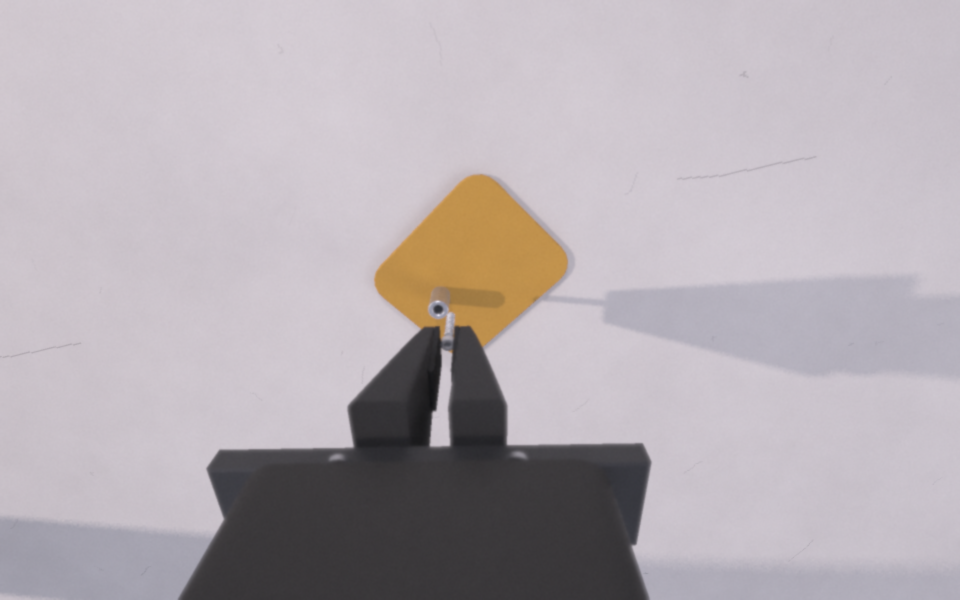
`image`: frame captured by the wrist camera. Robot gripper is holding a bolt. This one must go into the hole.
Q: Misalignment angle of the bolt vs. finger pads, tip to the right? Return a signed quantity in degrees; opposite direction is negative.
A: -0.1
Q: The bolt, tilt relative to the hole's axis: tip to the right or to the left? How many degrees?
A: 0.0 degrees
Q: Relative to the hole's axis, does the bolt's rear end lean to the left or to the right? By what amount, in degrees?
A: 0.0 degrees
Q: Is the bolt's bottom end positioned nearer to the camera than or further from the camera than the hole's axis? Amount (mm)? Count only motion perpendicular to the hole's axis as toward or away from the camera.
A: 2 mm nearer
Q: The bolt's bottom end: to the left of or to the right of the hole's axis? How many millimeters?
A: 5 mm right
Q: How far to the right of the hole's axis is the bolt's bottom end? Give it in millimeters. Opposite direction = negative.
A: +5
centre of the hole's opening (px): (438, 310)
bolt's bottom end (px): (450, 315)
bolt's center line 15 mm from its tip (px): (448, 335)
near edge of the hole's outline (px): (438, 305)
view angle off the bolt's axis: 26.9 degrees
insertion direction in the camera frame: [0.00, -0.41, 0.91]
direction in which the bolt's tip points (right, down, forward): [0.00, -0.40, 0.92]
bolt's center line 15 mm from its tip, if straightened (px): (448, 336)
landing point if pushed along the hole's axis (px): (451, 307)
